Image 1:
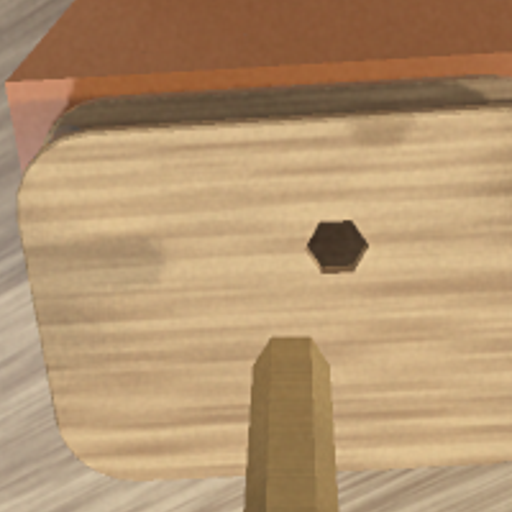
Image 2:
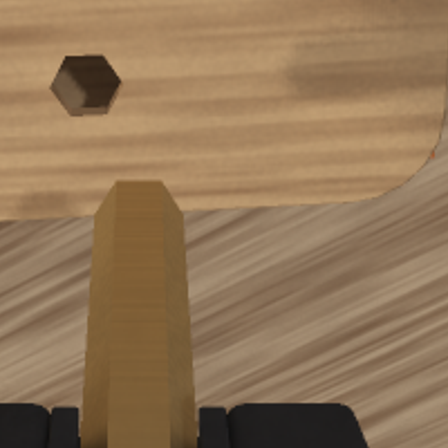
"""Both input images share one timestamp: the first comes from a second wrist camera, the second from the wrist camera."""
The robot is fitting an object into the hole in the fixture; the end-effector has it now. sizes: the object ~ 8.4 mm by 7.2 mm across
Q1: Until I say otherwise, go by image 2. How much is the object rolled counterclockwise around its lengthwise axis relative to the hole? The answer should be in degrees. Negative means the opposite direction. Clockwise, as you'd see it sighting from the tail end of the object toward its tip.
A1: -3
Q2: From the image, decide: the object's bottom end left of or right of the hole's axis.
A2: right
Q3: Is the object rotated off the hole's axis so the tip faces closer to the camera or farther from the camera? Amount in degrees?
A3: 0°
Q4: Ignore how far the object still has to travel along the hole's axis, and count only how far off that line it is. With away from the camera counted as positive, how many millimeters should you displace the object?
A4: 0.6 mm
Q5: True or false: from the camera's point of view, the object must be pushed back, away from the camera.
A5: True
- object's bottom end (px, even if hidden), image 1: (291, 363)
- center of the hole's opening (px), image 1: (336, 247)
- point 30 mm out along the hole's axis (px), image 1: (346, 354)
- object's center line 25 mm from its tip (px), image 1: (291, 498)
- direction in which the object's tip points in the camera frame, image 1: [0.00, -0.50, 0.87]
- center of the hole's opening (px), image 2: (86, 85)
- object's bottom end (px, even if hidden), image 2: (138, 212)
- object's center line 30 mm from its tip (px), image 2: (138, 403)
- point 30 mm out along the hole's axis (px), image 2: (75, 206)
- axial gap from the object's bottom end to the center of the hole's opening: 31.7 mm
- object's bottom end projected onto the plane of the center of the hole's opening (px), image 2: (138, 83)
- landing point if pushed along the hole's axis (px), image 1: (291, 249)
